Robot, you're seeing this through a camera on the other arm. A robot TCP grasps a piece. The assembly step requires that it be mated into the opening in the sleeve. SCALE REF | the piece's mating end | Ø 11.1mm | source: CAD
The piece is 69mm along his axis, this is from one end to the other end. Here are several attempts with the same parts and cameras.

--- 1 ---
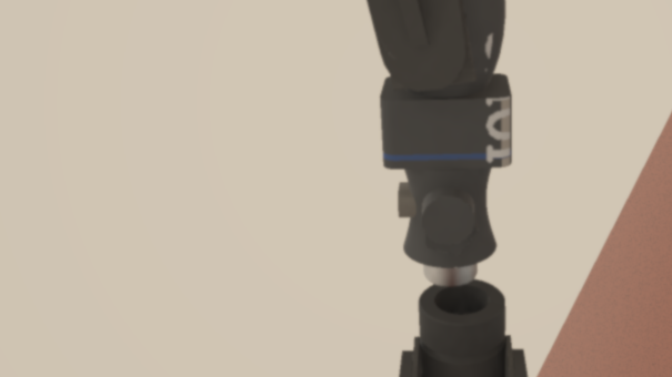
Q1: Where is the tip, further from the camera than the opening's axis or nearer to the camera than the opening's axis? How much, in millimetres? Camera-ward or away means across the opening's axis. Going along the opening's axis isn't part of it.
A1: Further, 1 mm

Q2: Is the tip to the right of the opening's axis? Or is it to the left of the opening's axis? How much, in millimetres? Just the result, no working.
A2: Left, 2 mm

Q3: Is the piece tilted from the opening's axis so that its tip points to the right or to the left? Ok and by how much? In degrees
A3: 0°

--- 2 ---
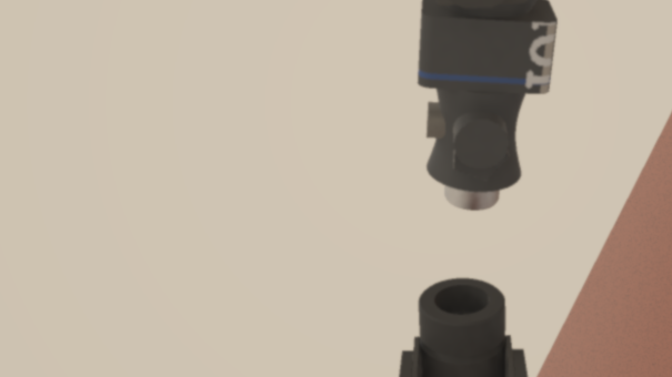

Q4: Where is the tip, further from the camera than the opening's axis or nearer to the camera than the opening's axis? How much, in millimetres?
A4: Further, 4 mm

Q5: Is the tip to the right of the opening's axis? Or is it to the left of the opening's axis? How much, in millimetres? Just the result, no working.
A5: Right, 2 mm

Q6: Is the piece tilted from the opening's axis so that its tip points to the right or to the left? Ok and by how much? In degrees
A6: Left, 5°

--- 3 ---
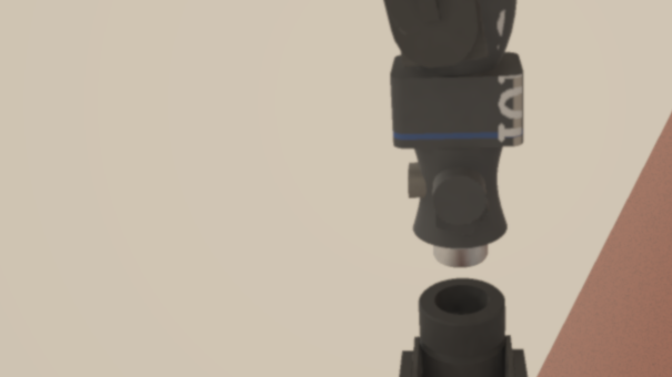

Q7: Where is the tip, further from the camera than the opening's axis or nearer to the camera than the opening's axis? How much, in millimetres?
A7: 0 mm

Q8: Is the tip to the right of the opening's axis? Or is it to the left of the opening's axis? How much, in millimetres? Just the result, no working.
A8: 0 mm

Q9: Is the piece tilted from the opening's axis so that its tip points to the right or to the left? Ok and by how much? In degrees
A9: 0°

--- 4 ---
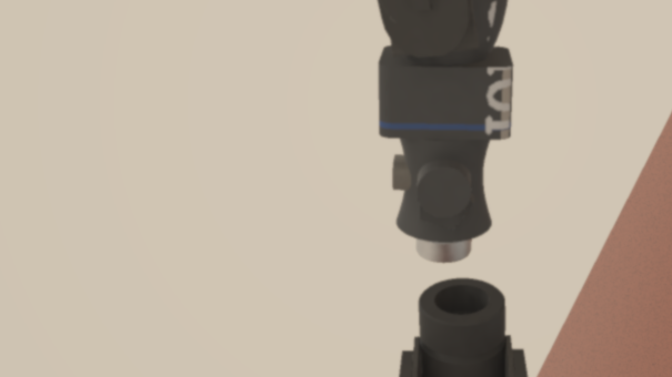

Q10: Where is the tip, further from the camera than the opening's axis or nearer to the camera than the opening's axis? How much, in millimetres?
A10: Nearer, 2 mm

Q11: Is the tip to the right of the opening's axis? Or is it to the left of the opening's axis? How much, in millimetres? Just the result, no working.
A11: Left, 3 mm

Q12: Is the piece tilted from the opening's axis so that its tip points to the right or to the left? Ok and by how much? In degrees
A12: Left, 2°

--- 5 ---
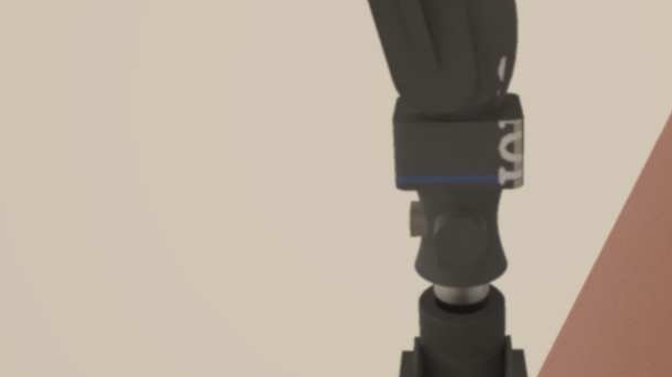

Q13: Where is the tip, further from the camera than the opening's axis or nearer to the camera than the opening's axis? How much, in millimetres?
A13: 0 mm

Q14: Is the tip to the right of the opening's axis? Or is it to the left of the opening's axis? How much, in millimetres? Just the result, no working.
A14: 0 mm

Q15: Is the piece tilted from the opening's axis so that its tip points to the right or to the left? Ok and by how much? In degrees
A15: 0°

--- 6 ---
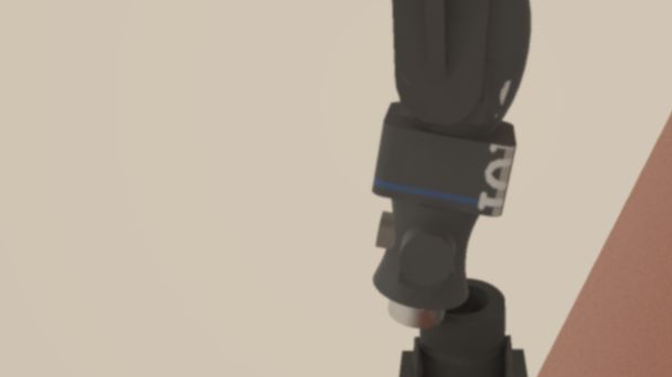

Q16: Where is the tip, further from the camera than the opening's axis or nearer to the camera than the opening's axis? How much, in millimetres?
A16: Nearer, 7 mm

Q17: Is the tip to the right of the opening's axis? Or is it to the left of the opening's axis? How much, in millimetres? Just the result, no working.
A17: Left, 9 mm

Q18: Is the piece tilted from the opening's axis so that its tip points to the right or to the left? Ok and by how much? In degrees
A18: Left, 12°

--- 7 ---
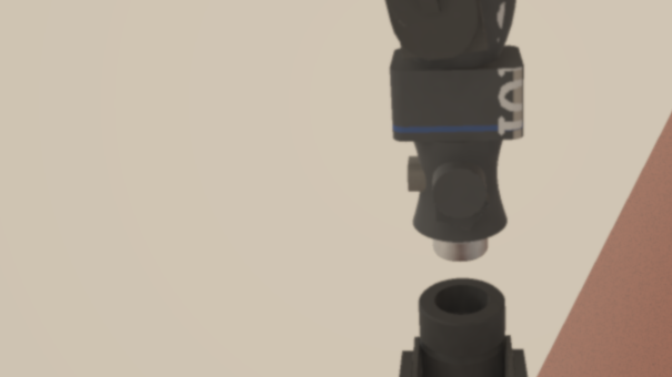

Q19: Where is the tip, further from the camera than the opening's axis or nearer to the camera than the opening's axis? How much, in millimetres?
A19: 0 mm

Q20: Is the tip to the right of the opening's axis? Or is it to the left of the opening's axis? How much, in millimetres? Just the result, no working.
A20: 0 mm

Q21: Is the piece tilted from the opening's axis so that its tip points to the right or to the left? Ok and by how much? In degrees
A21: 0°

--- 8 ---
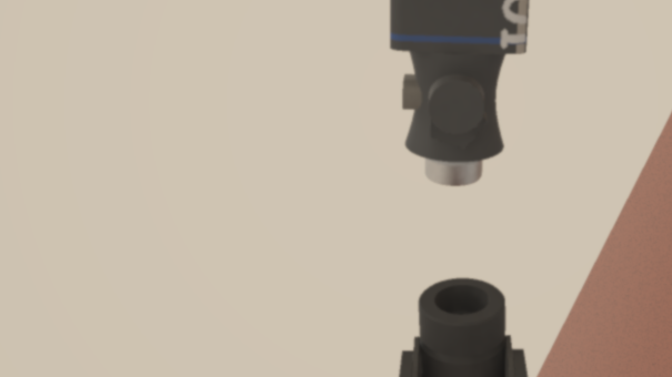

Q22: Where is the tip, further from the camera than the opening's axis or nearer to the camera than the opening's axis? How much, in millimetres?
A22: Nearer, 1 mm

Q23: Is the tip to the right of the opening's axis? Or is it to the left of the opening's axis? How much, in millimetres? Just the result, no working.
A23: Left, 1 mm

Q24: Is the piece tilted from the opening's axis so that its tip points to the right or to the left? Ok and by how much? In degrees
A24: Left, 3°
